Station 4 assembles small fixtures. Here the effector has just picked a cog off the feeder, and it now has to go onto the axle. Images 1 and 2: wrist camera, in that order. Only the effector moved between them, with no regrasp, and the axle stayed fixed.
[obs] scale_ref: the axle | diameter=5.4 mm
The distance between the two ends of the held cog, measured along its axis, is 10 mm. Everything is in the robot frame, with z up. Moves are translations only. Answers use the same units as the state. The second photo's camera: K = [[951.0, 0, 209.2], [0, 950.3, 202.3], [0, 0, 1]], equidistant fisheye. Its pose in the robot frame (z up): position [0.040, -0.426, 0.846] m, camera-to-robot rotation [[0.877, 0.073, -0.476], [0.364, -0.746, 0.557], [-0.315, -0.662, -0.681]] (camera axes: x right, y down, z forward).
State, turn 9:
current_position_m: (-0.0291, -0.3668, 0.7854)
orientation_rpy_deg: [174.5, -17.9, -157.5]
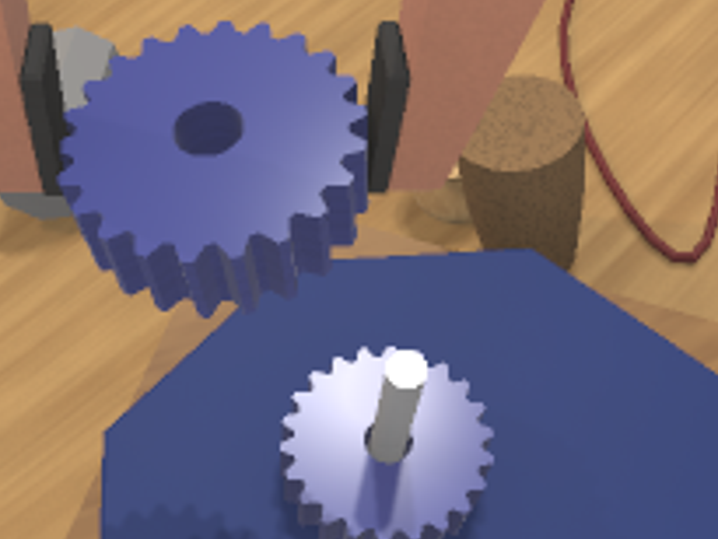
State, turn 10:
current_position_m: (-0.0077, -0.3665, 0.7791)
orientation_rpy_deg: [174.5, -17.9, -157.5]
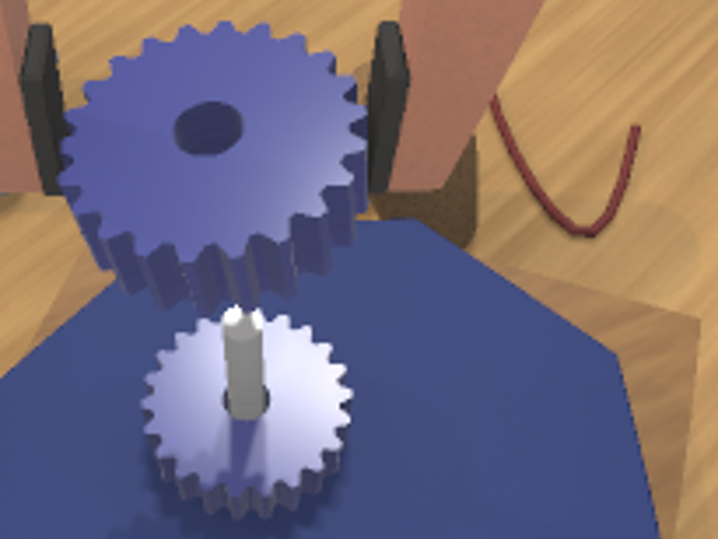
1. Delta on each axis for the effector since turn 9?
(0.0214, 0.0003, -0.0063)
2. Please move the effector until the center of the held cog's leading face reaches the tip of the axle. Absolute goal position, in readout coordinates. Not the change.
(-0.0135, -0.3672, 0.7533)
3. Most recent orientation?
[174.5, -17.9, -157.5]
